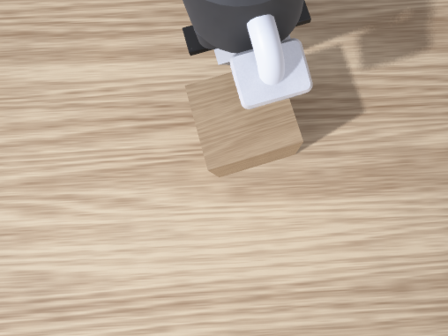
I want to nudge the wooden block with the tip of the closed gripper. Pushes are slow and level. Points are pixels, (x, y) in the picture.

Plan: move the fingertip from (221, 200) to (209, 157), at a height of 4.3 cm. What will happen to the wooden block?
It slides, and turns clockwise by about 15° (seen from above).
